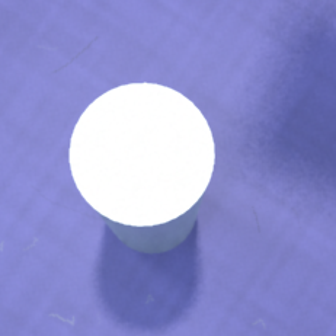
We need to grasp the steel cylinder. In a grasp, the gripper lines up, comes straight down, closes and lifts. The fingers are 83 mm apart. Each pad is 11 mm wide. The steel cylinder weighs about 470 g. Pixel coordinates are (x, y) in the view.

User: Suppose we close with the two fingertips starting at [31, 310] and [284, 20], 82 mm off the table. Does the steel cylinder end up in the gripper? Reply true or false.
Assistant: true
